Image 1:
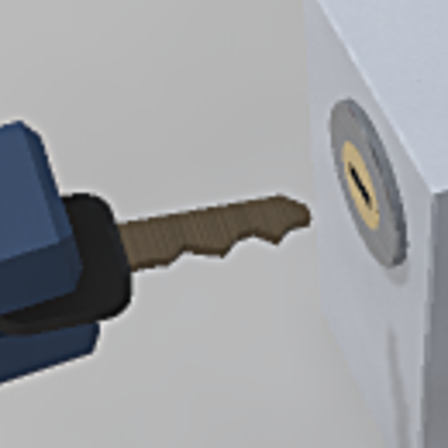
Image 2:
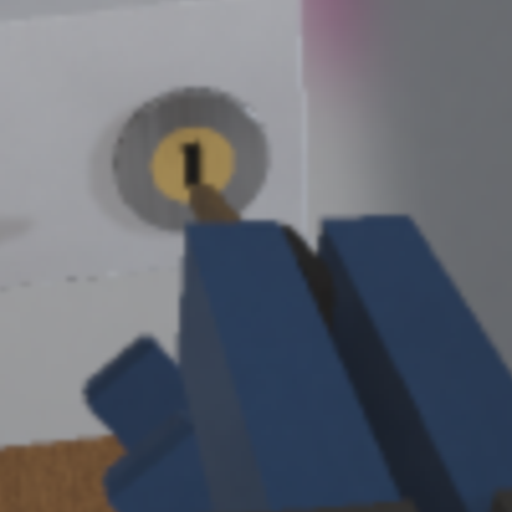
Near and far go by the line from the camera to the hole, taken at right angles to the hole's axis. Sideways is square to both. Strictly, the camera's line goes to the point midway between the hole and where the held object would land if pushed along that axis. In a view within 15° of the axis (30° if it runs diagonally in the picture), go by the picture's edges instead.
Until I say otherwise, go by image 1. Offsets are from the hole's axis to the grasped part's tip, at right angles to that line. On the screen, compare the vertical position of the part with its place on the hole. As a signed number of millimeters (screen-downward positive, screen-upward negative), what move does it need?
-2 mm
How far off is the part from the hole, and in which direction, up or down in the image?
2 mm down
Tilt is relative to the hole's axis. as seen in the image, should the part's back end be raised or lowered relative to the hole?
it should be lowered.
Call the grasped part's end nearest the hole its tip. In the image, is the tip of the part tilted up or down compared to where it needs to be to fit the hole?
down
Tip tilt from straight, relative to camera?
9° away from the camera.
